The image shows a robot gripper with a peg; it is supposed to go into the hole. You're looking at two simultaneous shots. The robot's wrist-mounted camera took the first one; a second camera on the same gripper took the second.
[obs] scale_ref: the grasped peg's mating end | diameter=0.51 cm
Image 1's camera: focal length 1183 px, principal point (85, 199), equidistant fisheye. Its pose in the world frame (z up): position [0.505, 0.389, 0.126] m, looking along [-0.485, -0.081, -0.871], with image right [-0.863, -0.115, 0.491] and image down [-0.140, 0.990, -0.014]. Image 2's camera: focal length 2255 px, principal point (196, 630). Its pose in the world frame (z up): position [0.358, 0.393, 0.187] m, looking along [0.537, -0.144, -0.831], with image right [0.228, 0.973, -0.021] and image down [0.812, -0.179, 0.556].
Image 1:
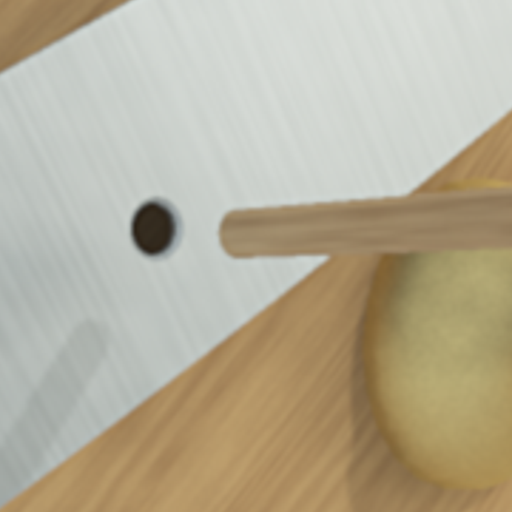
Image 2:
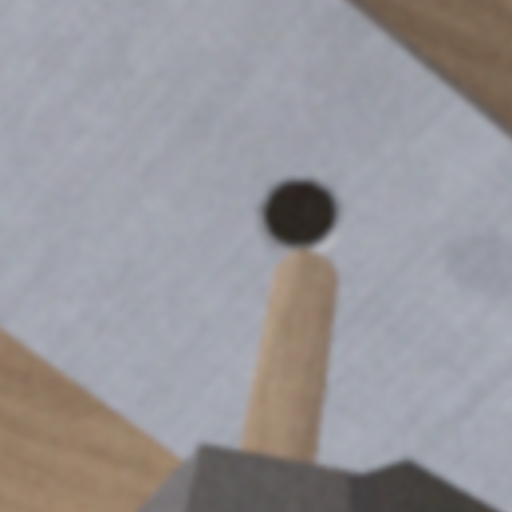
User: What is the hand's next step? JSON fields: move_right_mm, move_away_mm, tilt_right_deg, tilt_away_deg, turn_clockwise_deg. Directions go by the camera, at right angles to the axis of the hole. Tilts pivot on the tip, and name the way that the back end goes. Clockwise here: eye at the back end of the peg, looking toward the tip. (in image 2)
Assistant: {"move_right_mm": -0.2, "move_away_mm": 0.8, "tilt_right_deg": 4, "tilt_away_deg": 4, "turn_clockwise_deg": 0}
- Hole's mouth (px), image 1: (156, 229)
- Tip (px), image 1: (236, 233)
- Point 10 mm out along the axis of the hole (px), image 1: (207, 229)
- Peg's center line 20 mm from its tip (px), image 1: (383, 225)
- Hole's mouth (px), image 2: (300, 218)
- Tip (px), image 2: (305, 281)
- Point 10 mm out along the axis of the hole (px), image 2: (303, 269)
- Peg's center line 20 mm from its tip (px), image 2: (289, 385)
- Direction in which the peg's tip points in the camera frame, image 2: [0.10, -0.49, 0.86]
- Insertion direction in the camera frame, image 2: [0.02, -0.56, 0.83]
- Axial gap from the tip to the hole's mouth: 14.1 mm
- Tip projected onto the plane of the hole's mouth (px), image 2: (302, 208)
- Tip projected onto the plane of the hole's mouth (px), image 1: (162, 232)

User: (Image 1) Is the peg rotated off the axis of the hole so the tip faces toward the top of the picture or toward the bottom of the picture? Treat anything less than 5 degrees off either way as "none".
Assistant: none

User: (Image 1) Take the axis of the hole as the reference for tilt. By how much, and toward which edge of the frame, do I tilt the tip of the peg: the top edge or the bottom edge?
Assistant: 3° toward the top edge
